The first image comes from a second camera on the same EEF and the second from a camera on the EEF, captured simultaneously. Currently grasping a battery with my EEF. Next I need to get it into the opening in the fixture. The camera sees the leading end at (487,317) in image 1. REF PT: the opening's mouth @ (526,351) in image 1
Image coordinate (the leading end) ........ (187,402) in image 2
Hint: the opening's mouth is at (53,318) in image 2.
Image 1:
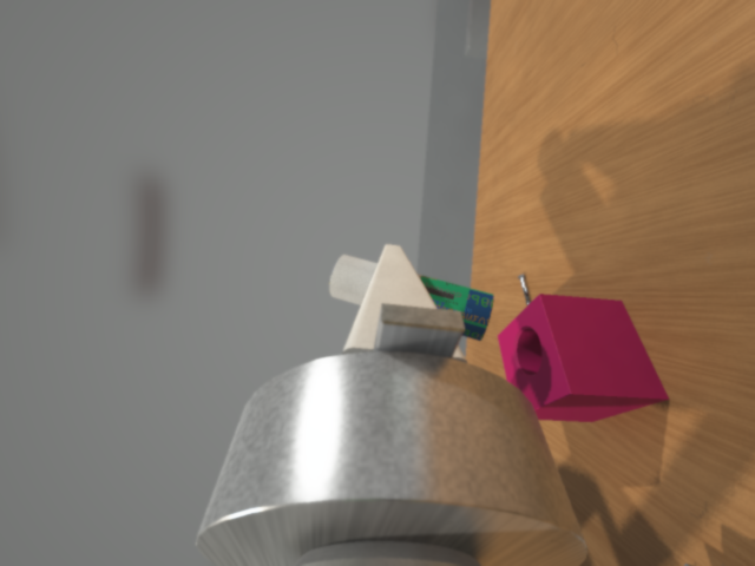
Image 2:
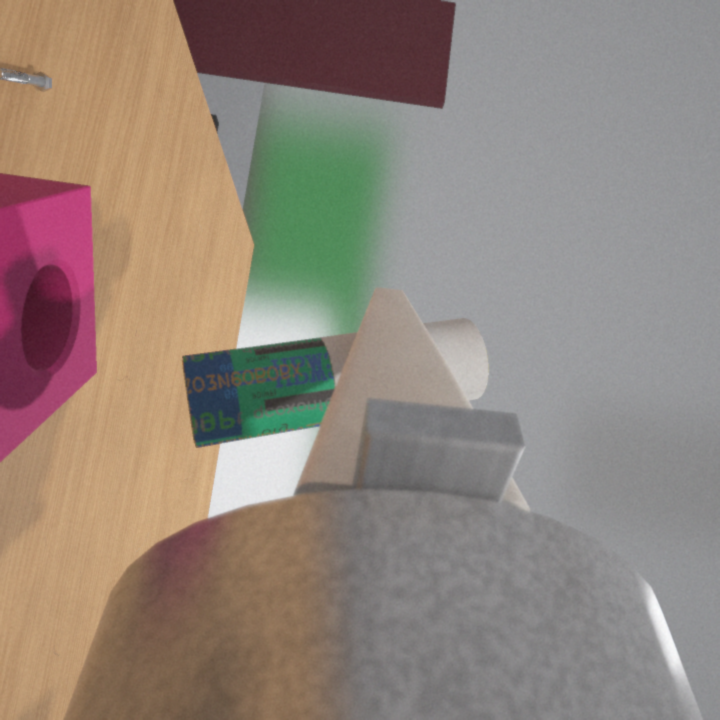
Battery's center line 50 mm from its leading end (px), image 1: (378,286)
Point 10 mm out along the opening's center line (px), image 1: (506,350)
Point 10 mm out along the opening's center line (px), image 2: (103,325)
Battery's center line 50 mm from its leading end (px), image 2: (396,369)
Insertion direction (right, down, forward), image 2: [-0.99, -0.13, -0.03]
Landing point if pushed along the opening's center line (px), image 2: (72,386)
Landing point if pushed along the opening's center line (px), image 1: (544,322)

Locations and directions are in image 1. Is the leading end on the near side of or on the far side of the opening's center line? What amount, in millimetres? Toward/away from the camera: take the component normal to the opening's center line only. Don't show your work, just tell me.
Near side, 14 mm

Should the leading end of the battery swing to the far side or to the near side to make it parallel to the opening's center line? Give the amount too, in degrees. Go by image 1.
Far side, 17°

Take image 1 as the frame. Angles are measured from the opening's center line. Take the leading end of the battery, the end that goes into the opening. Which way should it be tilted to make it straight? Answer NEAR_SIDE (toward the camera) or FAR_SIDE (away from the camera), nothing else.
FAR_SIDE

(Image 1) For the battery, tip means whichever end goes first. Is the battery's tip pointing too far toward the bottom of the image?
Yes

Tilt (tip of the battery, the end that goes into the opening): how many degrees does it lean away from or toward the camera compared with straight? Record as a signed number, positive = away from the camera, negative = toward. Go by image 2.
-14°
